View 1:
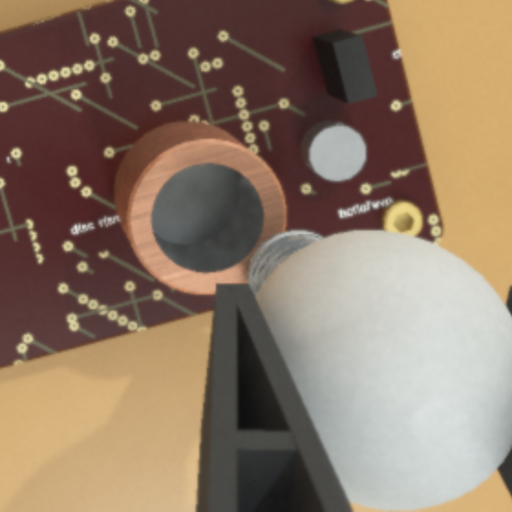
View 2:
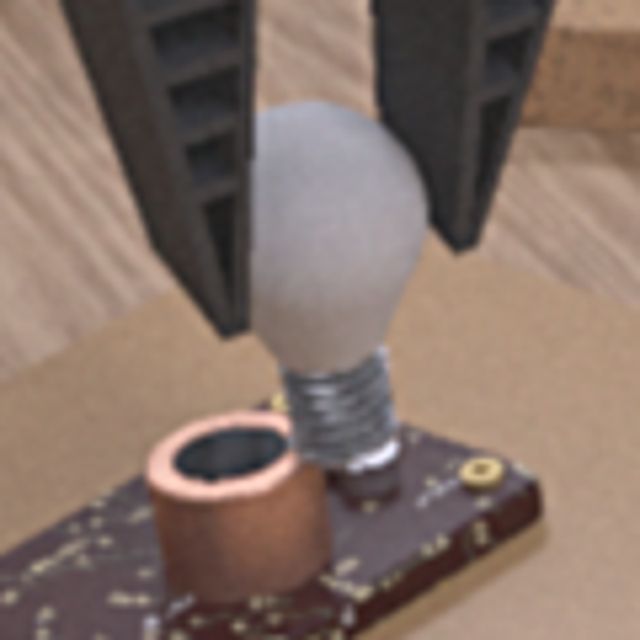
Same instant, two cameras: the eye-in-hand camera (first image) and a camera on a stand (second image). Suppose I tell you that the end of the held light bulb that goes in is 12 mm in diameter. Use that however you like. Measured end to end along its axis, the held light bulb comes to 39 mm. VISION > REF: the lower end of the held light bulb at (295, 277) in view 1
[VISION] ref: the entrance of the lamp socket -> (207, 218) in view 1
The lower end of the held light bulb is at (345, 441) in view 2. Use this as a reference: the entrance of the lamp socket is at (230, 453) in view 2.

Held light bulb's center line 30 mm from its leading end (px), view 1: (391, 379)
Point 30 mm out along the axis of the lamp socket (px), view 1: (276, 302)
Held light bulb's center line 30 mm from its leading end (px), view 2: (304, 193)
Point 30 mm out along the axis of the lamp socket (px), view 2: (186, 205)
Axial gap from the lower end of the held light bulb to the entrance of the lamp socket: 0.2 mm
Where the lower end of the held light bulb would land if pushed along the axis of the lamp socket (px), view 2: (345, 443)
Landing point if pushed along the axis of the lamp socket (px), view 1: (295, 276)
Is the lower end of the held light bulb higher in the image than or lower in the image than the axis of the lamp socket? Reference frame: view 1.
Lower
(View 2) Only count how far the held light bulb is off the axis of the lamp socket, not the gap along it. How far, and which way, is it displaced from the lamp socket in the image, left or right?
12.3 mm right
